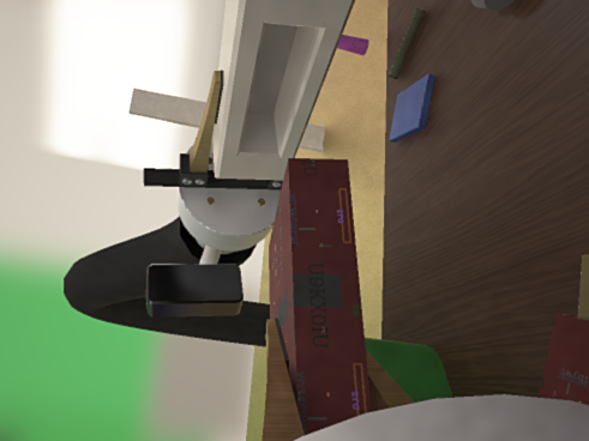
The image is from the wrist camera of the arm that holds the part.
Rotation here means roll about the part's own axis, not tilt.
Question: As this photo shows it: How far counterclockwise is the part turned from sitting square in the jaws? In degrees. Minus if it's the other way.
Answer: 0
